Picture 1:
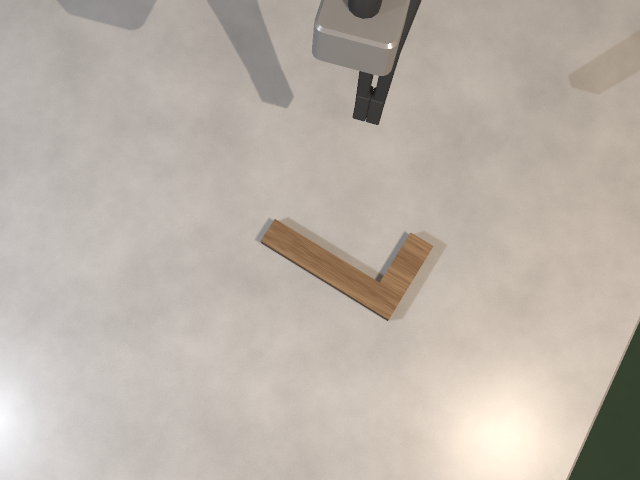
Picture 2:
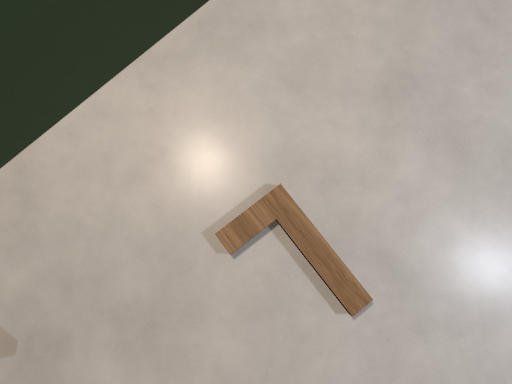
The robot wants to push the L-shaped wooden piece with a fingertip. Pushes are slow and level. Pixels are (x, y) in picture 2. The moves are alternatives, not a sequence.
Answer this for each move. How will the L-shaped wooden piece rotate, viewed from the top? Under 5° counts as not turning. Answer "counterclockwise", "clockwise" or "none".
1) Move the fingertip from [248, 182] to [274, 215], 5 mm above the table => none
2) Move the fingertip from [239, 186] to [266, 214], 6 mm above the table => none
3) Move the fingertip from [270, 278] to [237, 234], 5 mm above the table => clockwise
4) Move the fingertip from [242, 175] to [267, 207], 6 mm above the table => none
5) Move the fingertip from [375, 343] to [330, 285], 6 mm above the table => none
